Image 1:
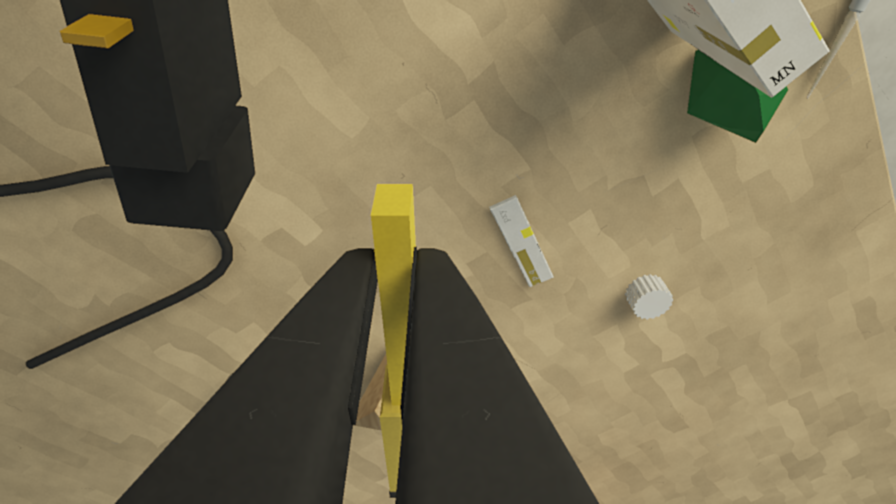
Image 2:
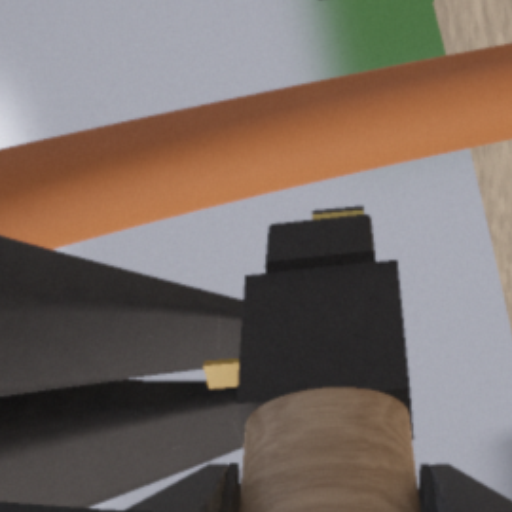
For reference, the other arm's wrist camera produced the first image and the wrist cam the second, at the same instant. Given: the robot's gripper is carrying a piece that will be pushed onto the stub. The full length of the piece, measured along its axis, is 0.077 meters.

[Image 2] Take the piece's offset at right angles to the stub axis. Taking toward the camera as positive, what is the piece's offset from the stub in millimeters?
31.6 mm

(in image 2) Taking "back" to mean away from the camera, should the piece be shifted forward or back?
back

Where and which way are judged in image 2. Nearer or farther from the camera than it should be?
nearer

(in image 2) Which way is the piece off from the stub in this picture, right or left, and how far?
Left, 3.5 mm

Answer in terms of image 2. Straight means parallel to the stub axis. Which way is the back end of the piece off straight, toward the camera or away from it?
Away from the camera, by 6.9°.

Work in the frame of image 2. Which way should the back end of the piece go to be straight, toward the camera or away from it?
Toward the camera, by 6.9°.

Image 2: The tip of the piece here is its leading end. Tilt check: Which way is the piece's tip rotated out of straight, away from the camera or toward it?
The tip is rotated 6.9° toward the camera.
